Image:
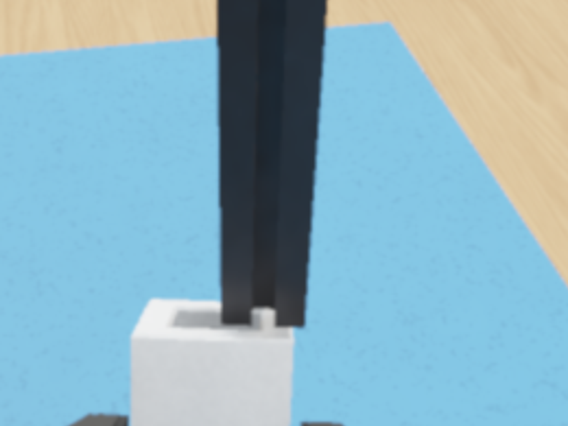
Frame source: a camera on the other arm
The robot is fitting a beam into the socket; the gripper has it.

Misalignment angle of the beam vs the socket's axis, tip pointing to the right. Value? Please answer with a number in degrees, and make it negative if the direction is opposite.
1
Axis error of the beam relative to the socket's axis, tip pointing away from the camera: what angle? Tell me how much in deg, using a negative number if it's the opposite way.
34
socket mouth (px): (216, 318)
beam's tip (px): (264, 296)
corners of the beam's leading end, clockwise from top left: (225, 265), (306, 268), (305, 328), (220, 324)
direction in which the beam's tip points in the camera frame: [-0.04, 0.63, 0.78]
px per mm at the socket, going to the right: 8.2
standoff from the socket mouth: 3.0 mm
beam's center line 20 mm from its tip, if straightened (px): (270, 127)
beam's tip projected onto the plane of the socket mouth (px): (263, 319)
